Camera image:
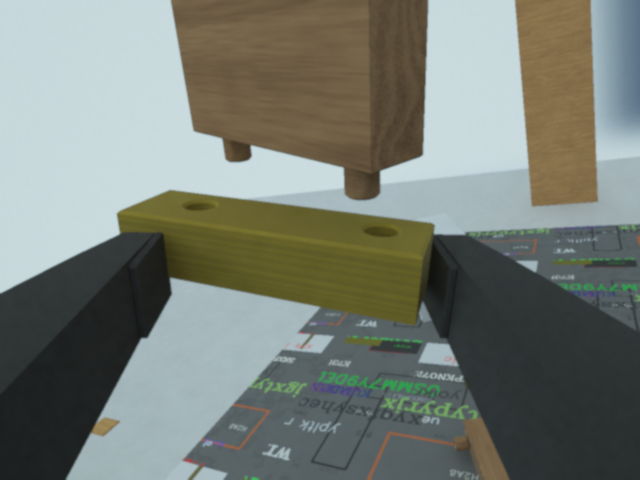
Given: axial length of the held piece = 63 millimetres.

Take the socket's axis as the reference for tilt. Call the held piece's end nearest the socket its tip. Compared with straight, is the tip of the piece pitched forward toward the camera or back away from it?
The tip is pitched back away from the camera.
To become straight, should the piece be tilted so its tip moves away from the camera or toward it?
It should be tilted so its tip moves toward the camera.
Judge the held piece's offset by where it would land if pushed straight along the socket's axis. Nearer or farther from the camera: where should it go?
nearer
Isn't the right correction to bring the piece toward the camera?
Yes
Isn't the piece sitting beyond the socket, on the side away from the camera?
Yes
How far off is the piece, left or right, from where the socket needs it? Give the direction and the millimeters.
1.7 mm right
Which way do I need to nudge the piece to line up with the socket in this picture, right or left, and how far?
Left, 1.7 mm
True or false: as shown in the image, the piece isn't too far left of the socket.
True
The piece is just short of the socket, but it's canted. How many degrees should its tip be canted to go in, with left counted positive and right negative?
+5°
